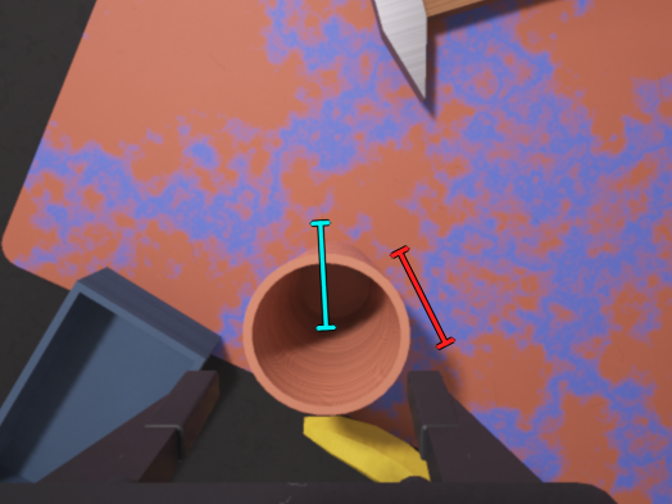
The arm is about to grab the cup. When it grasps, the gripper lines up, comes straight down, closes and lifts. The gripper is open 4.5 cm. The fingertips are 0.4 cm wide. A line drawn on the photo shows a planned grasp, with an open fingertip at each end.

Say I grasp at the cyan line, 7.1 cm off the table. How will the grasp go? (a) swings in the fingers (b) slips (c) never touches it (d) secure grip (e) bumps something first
d
